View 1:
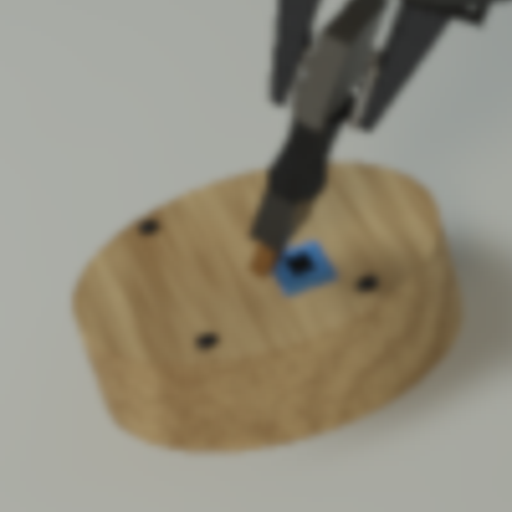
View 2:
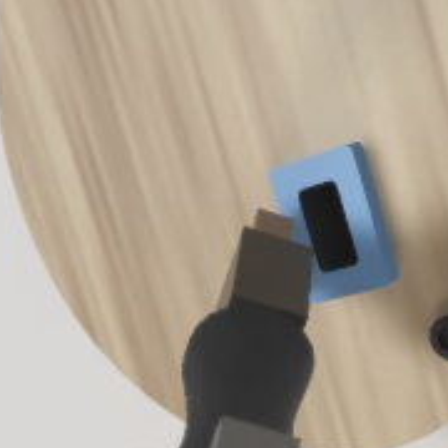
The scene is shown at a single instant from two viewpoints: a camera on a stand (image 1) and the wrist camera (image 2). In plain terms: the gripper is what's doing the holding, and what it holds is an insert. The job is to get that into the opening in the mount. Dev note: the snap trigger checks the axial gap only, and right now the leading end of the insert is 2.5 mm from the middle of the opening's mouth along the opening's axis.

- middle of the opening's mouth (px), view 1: (300, 263)
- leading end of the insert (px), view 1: (265, 265)
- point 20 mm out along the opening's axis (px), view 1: (277, 187)
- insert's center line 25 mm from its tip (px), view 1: (293, 188)
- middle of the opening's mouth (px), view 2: (327, 227)
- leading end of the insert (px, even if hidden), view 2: (265, 244)
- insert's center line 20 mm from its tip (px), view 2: (253, 328)
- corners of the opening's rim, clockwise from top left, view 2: (295, 190), (335, 178), (360, 264), (320, 274)
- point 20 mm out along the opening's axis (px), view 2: (226, 261)
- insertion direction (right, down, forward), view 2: [0.55, -0.31, 0.78]
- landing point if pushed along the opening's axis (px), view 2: (277, 240)
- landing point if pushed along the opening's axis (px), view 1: (268, 274)
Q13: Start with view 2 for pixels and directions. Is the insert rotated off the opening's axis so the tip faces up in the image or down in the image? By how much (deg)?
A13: 24° up
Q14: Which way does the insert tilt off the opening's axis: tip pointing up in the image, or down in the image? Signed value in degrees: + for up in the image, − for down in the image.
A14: 24
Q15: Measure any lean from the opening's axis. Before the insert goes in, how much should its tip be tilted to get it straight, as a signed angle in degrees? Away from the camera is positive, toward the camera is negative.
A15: -24°
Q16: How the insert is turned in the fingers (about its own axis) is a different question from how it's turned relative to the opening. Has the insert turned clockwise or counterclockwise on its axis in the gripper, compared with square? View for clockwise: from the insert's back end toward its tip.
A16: clockwise
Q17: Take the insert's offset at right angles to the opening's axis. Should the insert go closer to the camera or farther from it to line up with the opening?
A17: Closer
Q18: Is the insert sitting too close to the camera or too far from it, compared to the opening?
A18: Too far
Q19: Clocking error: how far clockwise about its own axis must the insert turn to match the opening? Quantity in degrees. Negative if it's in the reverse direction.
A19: -43
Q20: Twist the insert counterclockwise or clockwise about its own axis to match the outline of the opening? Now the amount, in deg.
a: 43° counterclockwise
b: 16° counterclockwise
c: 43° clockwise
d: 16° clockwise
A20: a
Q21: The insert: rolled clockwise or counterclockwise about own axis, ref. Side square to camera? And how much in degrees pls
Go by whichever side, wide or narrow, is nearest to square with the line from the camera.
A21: 10° clockwise
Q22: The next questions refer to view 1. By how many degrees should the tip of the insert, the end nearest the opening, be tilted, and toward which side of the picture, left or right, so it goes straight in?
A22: 26° to the right
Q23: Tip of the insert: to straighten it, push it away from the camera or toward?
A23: Toward
